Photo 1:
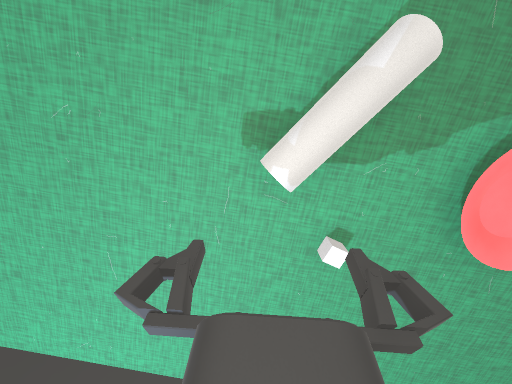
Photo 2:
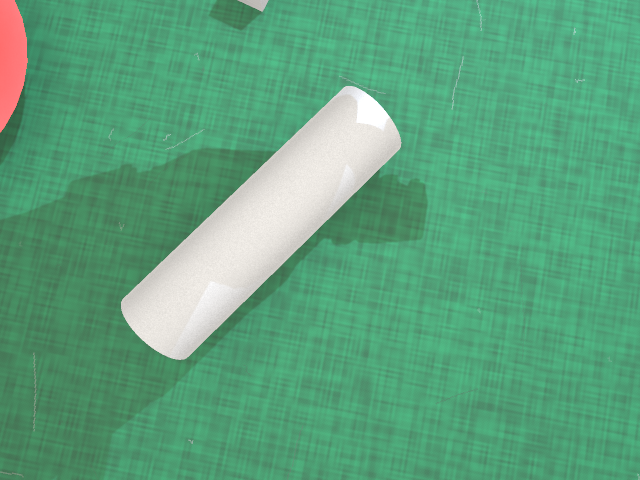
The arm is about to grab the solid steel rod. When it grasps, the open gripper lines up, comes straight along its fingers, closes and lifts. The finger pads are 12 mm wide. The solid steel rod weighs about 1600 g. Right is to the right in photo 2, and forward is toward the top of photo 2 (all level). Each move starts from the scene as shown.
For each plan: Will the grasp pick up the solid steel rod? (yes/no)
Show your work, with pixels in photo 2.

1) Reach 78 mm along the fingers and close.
Open fingertips: (285, 102) and (461, 111)
Their height above the table: 16 mm
Way in: clear.
The fingers overlap it by 18 mm from their tips.
They only catch its edge, so the first finger pushes it aside.
Answer: no

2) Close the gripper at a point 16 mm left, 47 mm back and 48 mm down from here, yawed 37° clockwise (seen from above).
Open fingertips: (271, 65) and (429, 191)
Their height above the table: 40 mm
Way in: clear.
The fingers overlap it by 4 mm from their tips.
They meet a corner or a slope.
That's too steep for friction to hold.
Answer: no
